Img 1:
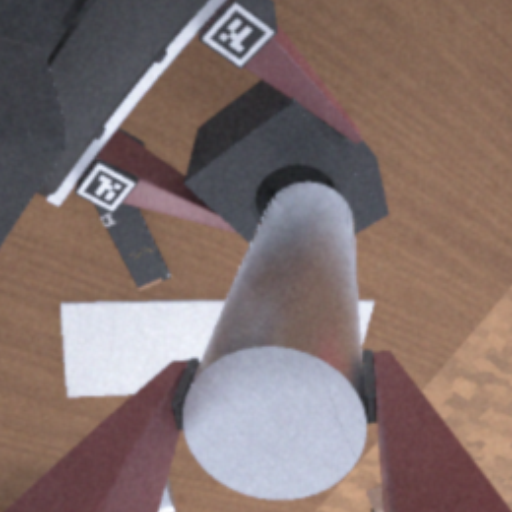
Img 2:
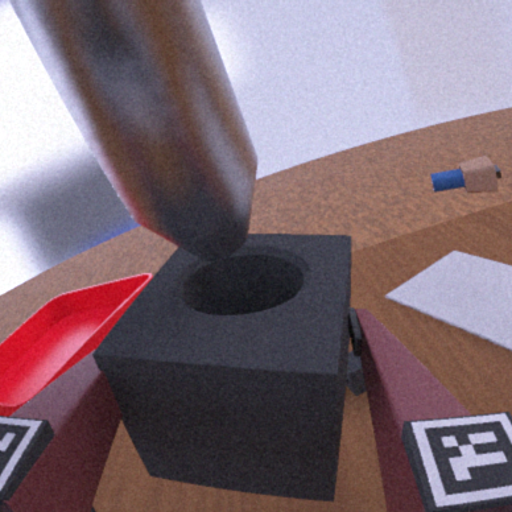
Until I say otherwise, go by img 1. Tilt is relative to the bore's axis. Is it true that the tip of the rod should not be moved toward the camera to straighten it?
No
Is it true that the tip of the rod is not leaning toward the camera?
Yes
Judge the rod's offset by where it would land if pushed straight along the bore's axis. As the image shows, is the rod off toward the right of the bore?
Yes
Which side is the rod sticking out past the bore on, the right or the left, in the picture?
right
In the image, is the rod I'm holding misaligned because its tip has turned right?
Yes
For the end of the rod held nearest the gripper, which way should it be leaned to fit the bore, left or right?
right
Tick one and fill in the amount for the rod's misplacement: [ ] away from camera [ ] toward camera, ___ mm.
Toward camera, 1.3 mm
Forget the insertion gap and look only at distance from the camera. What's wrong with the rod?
Too close to the camera.
